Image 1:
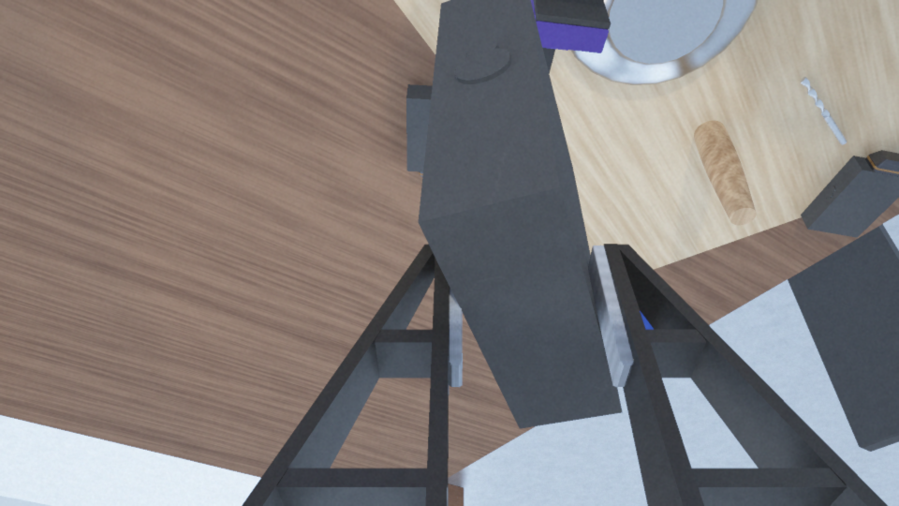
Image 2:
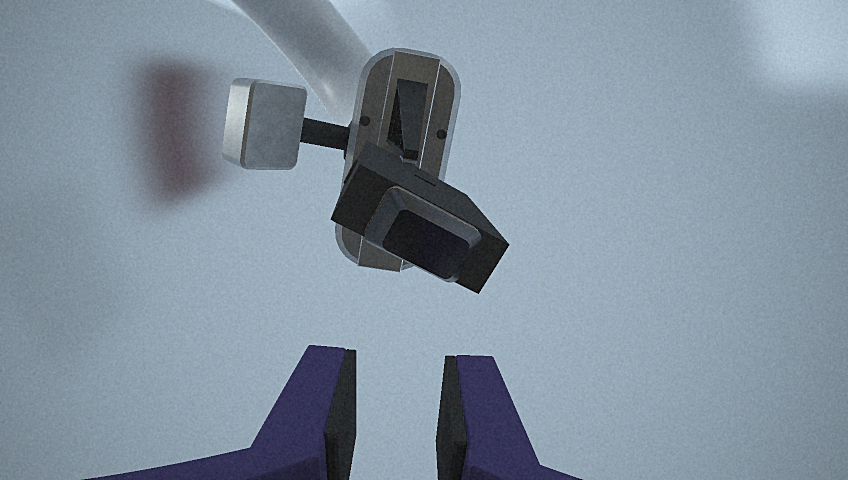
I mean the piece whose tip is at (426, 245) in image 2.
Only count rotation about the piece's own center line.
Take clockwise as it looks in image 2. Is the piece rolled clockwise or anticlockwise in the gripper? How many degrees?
19° clockwise
